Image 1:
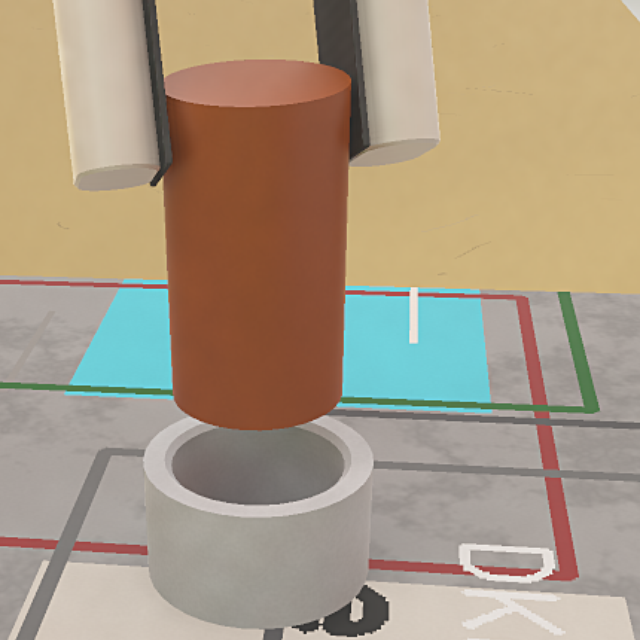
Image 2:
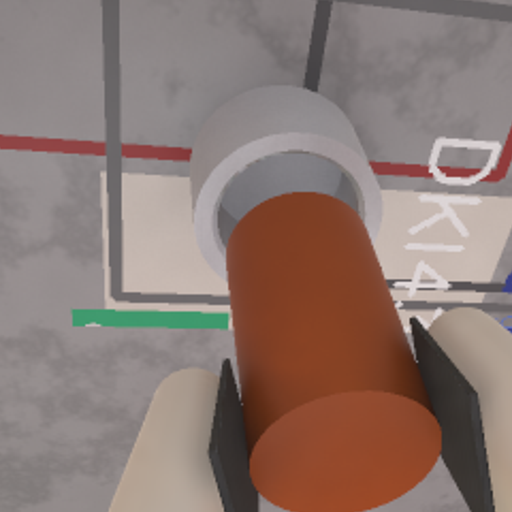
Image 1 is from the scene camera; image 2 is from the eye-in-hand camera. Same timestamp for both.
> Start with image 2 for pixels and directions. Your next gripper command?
It's lined up and straight, so slide it straight in.
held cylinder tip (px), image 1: [257, 390]
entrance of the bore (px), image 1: [257, 457]
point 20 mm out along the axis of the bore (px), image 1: [257, 355]
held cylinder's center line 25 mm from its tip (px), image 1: [256, 254]
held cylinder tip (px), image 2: [298, 255]
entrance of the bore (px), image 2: [289, 222]
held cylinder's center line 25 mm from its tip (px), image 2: [317, 336]
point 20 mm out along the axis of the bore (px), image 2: [303, 277]
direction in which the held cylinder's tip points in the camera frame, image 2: [-0.14, -0.69, 0.71]
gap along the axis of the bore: 13 mm
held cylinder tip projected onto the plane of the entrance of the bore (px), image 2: [289, 220]
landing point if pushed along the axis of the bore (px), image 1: [257, 456]
